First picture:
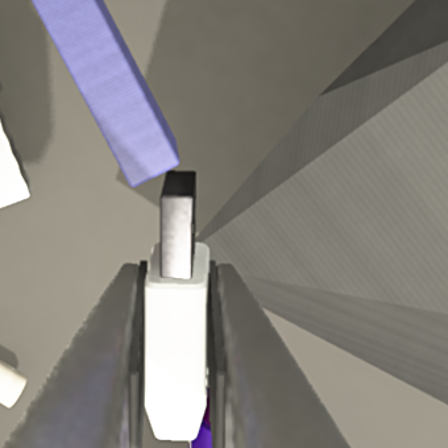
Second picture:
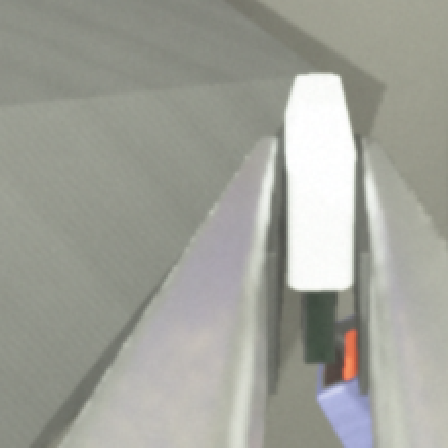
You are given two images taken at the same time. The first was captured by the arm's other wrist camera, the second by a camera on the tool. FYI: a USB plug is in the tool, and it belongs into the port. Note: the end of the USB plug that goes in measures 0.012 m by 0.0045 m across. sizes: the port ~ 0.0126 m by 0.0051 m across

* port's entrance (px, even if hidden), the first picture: (155, 163)
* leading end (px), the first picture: (178, 182)
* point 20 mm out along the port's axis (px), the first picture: (218, 283)
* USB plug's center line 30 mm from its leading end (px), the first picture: (177, 376)
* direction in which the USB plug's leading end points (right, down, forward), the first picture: [0.01, -0.99, -0.17]
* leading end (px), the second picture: (317, 338)
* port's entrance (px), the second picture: (341, 351)
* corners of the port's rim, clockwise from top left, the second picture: (327, 329), (358, 316), (357, 374), (323, 388)
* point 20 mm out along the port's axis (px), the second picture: (276, 237)
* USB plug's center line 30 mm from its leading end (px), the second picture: (318, 135)
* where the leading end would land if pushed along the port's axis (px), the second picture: (330, 359)
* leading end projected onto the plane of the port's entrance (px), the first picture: (166, 159)
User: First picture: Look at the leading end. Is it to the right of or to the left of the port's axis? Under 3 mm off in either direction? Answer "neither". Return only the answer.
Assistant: neither
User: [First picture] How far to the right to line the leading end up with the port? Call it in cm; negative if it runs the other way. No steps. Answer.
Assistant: -0.17
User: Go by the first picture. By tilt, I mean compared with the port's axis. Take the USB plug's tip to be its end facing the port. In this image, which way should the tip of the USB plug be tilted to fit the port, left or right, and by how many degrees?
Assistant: Left, 27 degrees
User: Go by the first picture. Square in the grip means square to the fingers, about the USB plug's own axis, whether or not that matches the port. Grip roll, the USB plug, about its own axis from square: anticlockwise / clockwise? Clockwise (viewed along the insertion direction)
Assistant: anticlockwise
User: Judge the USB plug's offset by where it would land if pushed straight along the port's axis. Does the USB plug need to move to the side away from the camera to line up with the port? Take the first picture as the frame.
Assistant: Yes
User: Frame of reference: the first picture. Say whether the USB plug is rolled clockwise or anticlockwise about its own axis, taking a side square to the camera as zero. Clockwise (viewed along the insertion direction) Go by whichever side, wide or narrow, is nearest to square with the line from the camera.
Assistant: anticlockwise
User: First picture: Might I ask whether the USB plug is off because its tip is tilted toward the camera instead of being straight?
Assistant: Yes
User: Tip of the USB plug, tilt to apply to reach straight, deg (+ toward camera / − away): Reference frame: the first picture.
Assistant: -7°
